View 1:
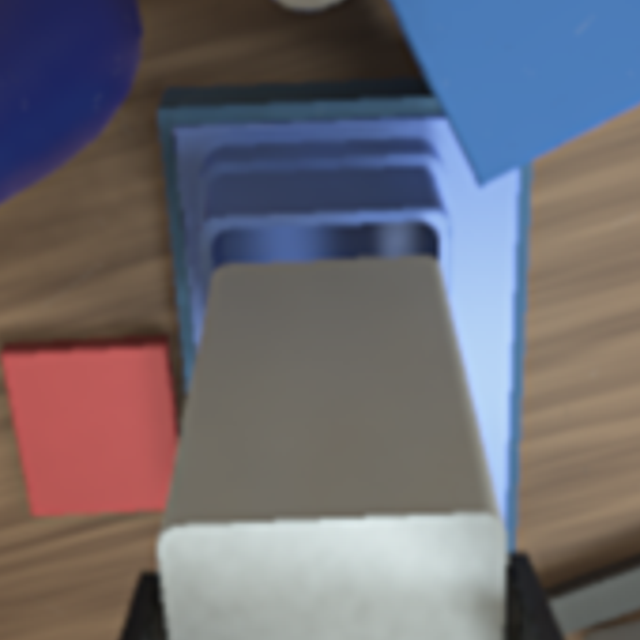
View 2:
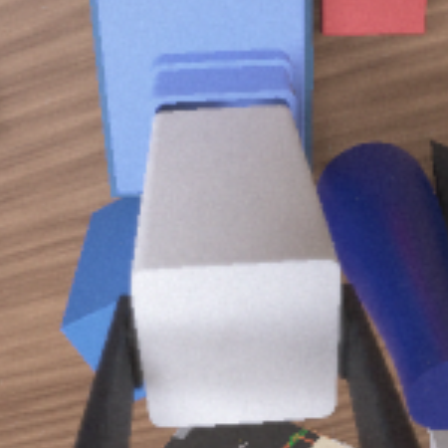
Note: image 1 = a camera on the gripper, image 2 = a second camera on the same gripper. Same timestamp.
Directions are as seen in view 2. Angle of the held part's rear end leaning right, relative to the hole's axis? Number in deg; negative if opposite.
1
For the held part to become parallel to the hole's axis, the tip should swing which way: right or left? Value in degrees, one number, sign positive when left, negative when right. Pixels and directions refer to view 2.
-1
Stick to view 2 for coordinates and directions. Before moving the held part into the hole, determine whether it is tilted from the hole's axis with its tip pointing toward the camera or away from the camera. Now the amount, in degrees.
0°
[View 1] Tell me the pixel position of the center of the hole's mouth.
(329, 332)
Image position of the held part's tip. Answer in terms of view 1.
(331, 367)
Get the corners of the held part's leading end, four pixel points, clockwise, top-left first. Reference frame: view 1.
(210, 265), (442, 255), (442, 460), (229, 469)
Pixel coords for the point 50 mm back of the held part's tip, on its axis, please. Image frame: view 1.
(334, 521)
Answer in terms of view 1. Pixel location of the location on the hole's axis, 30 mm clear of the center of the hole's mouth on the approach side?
(333, 409)
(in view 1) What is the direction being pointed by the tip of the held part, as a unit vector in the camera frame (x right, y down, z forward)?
[-0.01, -0.52, 0.86]
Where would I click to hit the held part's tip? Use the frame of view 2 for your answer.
(225, 171)
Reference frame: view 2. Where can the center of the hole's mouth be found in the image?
(225, 162)
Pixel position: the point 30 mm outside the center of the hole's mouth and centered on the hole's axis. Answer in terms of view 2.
(227, 209)
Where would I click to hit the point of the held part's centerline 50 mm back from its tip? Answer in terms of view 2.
(232, 265)
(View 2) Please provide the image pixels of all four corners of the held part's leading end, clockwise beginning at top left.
(152, 112), (291, 104), (292, 226), (164, 234)
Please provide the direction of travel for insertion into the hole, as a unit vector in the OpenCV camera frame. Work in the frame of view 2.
[-0.03, -0.52, 0.85]
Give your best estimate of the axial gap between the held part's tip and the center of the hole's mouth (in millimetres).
10.5 mm
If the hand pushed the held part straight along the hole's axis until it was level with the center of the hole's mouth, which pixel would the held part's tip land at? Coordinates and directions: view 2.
(224, 156)
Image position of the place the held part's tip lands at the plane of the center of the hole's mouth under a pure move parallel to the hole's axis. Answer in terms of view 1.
(330, 342)
